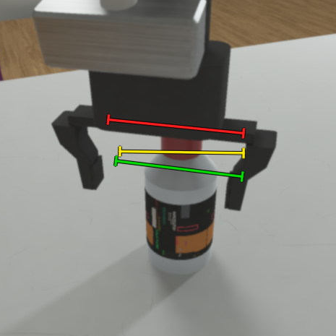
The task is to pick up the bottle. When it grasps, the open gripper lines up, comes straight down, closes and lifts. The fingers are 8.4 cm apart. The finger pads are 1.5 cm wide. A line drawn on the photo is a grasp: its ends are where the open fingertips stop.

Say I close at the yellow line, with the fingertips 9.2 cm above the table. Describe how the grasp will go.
It's held firmly, and lifts cleanly.
